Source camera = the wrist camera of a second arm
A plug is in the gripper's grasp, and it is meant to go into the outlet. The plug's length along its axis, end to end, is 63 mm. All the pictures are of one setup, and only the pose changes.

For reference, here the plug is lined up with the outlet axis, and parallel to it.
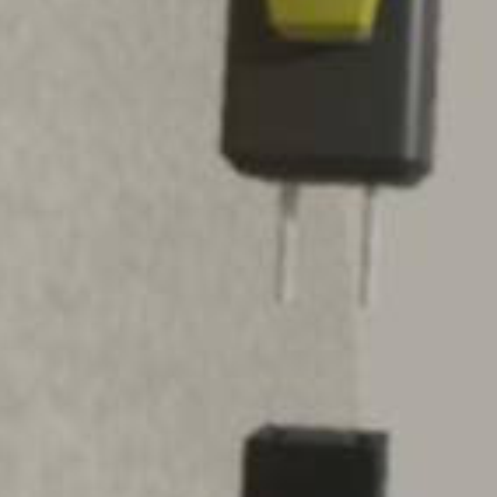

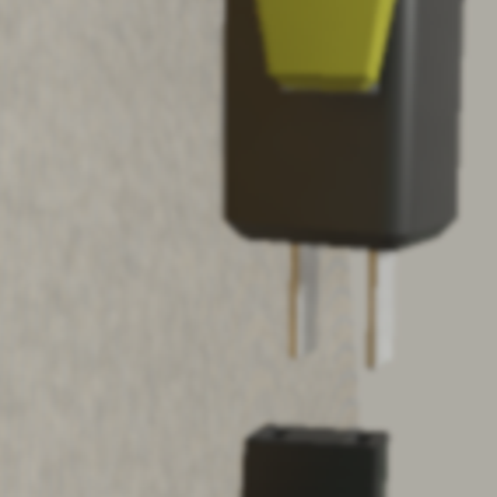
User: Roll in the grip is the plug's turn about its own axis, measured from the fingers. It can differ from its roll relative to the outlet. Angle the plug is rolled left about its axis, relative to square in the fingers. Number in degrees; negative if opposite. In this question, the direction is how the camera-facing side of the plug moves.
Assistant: 16
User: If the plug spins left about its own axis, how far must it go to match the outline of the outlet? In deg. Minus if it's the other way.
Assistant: -16
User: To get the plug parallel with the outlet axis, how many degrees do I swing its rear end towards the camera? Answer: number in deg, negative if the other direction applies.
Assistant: -8
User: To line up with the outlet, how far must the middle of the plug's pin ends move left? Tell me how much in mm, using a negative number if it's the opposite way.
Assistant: 3
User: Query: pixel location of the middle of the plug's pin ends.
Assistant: (340, 359)
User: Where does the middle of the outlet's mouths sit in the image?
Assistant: (318, 434)
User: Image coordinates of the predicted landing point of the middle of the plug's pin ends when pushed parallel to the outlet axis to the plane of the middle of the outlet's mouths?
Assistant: (337, 435)

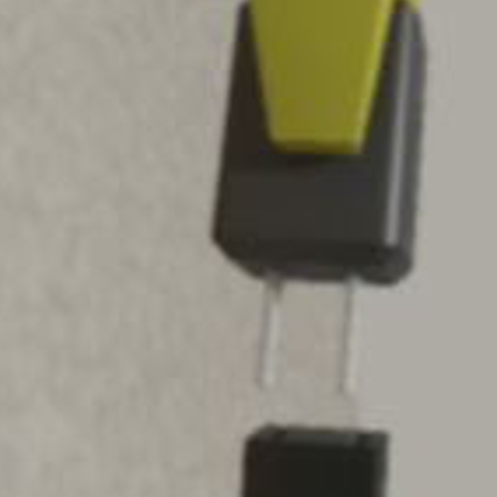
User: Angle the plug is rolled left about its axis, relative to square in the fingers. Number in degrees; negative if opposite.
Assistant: 4
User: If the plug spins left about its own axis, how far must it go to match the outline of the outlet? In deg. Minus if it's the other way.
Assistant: 0
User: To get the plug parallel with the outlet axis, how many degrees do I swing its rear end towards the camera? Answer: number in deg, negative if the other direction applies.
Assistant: 12
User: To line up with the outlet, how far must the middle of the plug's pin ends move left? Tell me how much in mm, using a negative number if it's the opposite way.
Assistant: -3
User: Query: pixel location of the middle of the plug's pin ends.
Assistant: (303, 391)
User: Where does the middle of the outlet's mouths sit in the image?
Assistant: (318, 434)
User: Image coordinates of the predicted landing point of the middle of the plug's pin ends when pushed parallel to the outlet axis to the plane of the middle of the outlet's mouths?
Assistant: (301, 429)

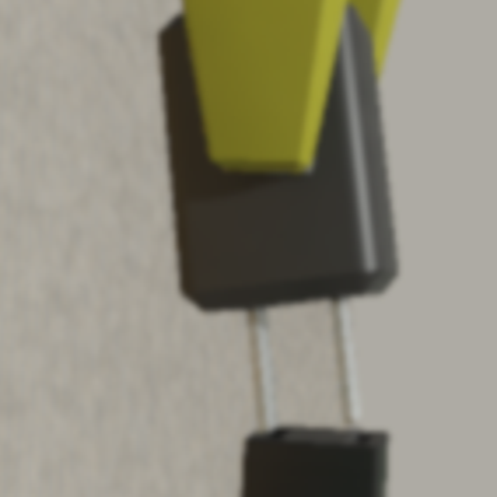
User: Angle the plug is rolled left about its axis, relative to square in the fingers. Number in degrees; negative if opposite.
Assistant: 0
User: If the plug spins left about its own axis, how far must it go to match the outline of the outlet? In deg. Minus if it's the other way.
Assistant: -1
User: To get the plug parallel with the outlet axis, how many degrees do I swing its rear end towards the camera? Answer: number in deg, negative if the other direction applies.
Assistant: 5
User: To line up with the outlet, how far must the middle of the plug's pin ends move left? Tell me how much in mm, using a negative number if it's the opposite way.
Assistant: -1
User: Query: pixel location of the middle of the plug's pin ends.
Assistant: (310, 426)
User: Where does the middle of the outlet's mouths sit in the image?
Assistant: (318, 434)
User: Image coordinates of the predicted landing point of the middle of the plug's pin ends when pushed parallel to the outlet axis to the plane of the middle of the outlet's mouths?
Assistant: (309, 436)

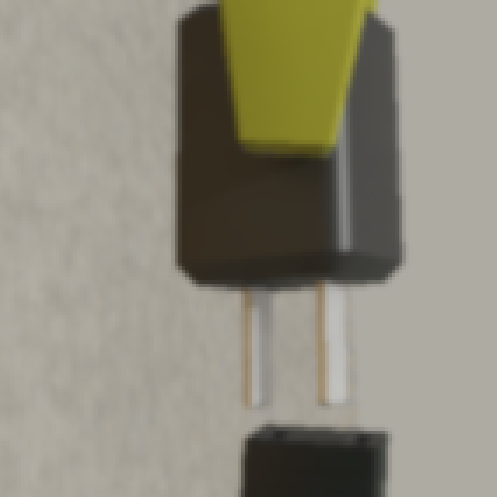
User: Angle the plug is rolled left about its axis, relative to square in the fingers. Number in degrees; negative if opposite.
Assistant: 26
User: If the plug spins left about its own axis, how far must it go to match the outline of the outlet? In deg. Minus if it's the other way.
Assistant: -17
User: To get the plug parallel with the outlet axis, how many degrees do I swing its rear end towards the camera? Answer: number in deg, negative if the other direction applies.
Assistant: 8
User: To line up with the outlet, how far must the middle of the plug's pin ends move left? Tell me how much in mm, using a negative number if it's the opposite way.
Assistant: -4
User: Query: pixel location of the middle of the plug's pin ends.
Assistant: (295, 405)
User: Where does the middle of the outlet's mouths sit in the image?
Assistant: (318, 434)
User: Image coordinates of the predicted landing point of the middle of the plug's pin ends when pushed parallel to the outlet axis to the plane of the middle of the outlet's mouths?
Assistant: (294, 432)

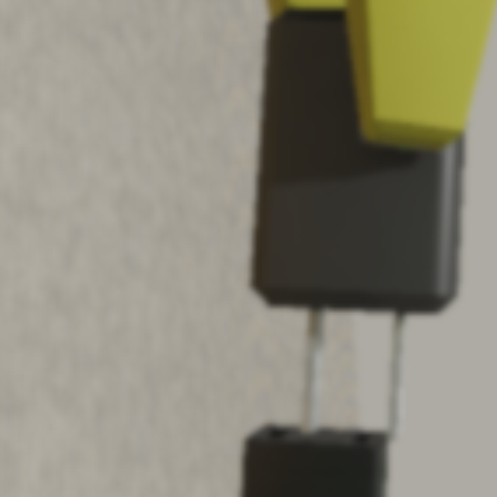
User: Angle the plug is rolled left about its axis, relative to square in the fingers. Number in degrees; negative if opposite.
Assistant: 21
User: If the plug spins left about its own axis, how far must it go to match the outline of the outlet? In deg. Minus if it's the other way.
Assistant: 2
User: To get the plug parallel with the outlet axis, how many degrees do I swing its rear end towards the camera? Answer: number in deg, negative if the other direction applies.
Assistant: 3
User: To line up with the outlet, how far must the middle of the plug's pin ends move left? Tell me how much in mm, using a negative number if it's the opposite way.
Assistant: 5
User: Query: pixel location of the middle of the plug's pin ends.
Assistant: (351, 434)
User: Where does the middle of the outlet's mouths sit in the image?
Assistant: (318, 434)
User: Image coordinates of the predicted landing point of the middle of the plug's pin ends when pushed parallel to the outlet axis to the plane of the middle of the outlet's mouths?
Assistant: (351, 436)

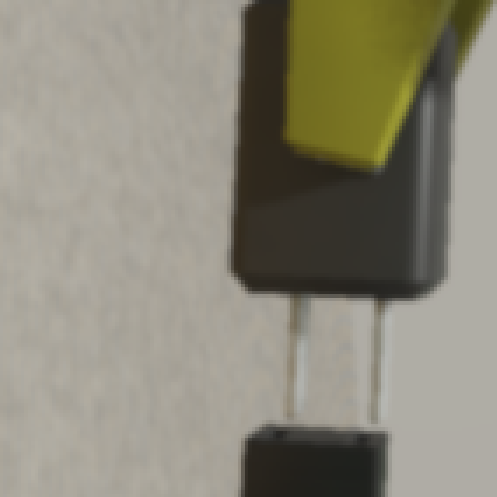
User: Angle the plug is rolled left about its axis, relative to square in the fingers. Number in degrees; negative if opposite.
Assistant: 3
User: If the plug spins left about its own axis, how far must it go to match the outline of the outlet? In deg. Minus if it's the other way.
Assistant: -3
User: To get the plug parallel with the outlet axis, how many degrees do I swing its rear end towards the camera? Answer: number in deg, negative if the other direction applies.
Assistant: 0
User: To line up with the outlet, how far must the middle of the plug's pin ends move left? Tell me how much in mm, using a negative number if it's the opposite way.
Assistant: 3
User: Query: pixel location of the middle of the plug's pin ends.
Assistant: (336, 417)
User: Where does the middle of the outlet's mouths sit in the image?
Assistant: (318, 434)
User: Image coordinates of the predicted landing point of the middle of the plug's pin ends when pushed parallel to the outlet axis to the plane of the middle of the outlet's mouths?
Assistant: (335, 435)

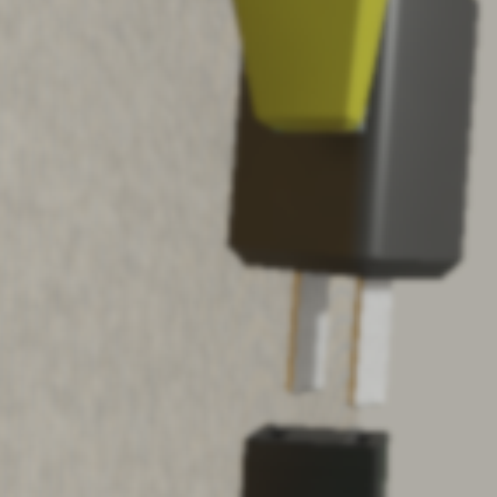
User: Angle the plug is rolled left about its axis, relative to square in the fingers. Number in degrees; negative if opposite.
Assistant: 25
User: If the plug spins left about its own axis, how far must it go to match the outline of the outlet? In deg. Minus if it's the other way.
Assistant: -34
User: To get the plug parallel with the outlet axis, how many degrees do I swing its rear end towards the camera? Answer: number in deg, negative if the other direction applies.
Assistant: -1
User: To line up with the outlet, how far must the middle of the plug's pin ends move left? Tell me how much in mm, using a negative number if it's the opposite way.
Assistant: 2
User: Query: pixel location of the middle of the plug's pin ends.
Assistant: (334, 398)
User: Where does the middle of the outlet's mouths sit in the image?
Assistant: (318, 434)
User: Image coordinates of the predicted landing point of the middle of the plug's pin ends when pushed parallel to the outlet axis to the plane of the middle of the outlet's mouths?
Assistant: (332, 439)
